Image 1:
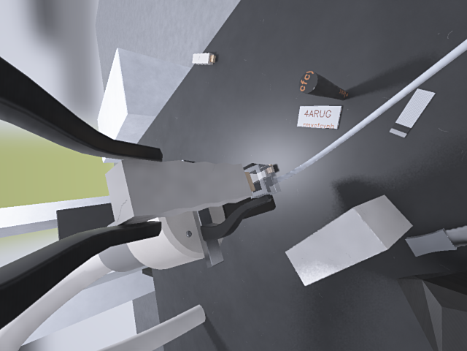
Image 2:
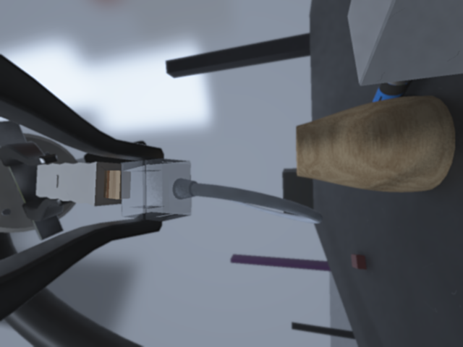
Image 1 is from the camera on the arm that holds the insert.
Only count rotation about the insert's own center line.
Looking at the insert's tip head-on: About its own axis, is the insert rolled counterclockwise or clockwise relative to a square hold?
clockwise

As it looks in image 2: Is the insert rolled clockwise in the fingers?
yes

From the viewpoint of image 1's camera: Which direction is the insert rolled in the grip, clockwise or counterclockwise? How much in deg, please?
counterclockwise, 19°

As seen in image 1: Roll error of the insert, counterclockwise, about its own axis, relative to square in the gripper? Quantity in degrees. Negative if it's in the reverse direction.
19
